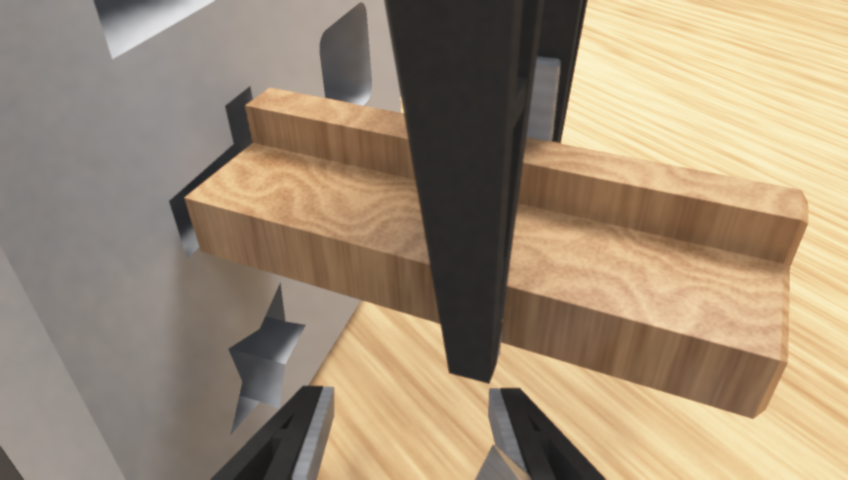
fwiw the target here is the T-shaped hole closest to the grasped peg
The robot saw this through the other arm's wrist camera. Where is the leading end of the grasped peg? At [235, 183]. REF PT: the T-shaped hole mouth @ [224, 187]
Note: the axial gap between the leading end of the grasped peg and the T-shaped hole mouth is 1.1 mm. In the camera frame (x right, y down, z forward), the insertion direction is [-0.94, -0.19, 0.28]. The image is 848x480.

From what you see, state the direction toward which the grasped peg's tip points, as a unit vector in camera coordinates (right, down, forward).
[-0.91, -0.24, 0.34]
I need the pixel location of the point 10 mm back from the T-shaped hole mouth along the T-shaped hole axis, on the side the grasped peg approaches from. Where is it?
[270, 196]
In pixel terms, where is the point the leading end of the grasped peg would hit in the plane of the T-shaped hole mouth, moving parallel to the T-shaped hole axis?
[230, 182]
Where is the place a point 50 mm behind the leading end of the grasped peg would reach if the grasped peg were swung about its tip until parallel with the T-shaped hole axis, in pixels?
[488, 233]
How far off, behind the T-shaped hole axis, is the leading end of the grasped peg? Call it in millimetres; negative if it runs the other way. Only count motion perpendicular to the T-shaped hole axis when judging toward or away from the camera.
2
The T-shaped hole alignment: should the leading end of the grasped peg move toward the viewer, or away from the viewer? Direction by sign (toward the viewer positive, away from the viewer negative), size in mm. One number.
2
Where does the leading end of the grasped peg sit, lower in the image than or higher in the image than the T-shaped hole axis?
Higher
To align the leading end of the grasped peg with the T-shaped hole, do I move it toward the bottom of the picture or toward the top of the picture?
Down
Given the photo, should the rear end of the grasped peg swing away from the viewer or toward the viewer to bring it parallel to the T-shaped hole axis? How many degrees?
Away, 3 degrees
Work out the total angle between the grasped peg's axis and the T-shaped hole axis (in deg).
4 degrees
